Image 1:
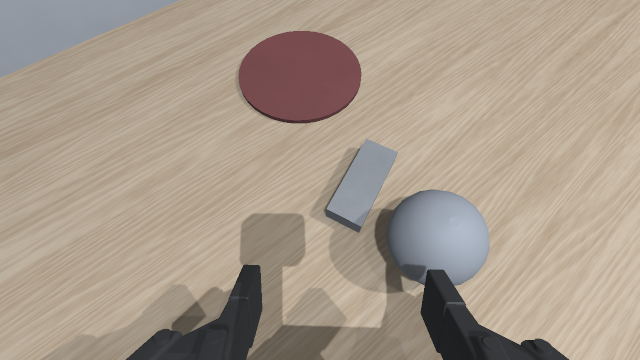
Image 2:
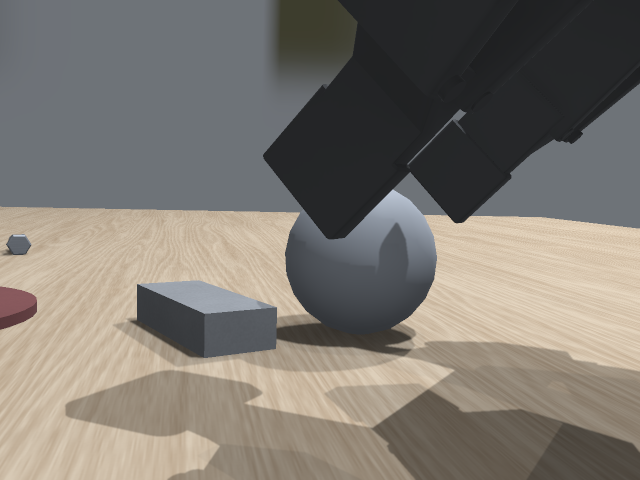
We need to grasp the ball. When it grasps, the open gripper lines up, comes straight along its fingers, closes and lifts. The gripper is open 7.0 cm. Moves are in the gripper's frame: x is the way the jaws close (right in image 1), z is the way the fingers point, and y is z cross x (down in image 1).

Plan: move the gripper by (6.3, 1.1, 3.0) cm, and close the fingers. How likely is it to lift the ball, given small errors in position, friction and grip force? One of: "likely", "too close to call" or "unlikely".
too close to call

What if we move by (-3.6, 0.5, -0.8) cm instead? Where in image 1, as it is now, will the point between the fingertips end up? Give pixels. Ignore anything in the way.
(255, 310)

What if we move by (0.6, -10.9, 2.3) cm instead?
(366, 20)
